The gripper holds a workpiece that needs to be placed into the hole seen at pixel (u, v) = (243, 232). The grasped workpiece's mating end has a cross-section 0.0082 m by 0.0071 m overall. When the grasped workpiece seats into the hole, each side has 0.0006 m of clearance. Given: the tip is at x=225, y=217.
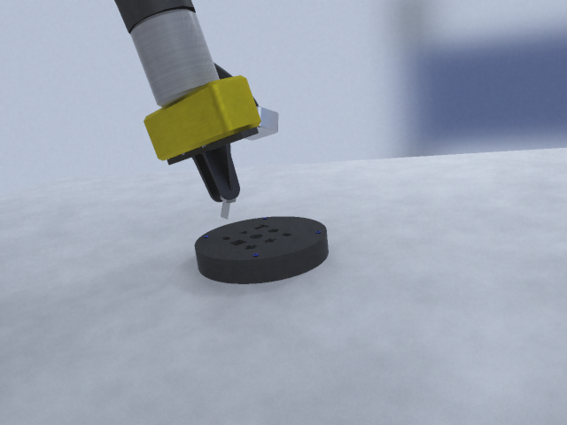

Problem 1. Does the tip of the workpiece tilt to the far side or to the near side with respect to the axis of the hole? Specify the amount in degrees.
Can't tell exactly from this view: probably between 0 degrees and 30 degrees to the far side. A closer look or another angle would help.
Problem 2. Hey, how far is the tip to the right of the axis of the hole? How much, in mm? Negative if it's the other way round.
-16.2
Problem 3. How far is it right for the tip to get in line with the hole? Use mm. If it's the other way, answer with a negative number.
+16.2
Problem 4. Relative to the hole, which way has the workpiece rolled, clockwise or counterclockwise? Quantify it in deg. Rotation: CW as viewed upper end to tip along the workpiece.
Unclear from this view: somewhere between 41 degrees clockwise and 15 degrees counterclockwise. A closer look or another angle would help.
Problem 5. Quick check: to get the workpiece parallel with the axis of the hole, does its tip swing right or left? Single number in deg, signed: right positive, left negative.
+16
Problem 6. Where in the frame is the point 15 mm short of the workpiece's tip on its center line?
x=227, y=203
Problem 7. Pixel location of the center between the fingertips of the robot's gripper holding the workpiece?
x=228, y=199
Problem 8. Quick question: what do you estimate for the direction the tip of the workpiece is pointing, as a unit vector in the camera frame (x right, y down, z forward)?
[-0.18, 0.92, 0.35]
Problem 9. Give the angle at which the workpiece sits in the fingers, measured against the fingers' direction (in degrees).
32 degrees
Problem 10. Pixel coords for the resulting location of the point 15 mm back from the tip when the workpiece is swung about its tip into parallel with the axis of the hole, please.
x=223, y=202
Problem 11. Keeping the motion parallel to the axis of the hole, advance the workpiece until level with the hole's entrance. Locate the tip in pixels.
x=227, y=234
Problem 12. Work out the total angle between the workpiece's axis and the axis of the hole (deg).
18 degrees
